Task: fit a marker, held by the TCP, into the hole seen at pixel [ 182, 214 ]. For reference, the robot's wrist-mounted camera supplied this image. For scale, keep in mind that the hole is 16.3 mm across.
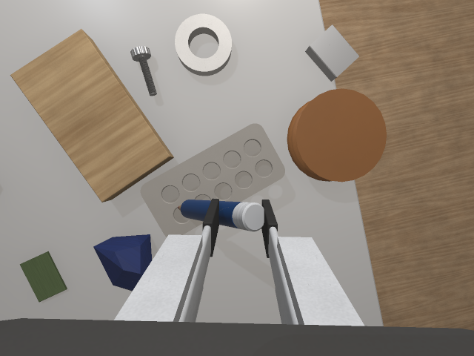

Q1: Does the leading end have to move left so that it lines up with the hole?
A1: No
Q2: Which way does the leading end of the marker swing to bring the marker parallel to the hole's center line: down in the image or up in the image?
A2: Up
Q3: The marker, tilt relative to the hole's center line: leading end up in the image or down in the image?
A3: Down
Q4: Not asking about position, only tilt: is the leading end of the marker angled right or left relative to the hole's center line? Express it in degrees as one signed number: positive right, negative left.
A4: -28
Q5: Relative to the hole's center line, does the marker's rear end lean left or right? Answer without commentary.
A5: Right
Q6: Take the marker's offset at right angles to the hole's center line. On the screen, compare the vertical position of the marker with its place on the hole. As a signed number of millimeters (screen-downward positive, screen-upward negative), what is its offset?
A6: -8.4 mm
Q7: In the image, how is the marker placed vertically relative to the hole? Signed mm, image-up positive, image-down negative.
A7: +8.4 mm
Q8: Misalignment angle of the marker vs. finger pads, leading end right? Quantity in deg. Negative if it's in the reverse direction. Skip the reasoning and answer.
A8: -32
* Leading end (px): (178, 207)
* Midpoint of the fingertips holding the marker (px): (240, 212)
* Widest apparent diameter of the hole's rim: 17 px
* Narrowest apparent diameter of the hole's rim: 17 px
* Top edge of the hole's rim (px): (182, 206)
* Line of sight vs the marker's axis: 19°
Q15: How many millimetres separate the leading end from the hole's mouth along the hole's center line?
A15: Hard to tell from nearly end-on: roughly 0 to 23 mm. A look from the side would help.
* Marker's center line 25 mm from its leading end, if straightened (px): (173, 211)
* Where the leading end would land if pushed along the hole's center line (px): (179, 206)
